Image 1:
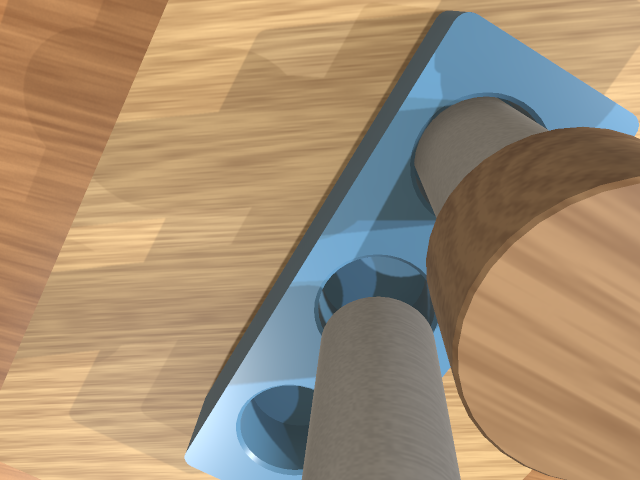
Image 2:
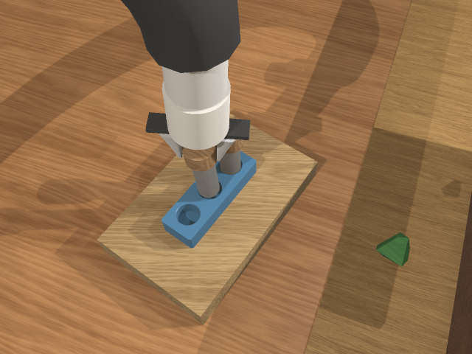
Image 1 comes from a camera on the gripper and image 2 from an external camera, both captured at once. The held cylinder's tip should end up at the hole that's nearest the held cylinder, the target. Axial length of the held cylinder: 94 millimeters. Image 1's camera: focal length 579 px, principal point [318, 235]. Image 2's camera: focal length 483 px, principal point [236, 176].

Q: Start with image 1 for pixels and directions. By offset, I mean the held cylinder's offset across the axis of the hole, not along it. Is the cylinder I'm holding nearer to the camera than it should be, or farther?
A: It's farther than it should be.
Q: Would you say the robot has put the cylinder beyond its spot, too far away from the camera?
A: Yes
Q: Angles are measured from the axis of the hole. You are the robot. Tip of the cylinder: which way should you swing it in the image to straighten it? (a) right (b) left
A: b
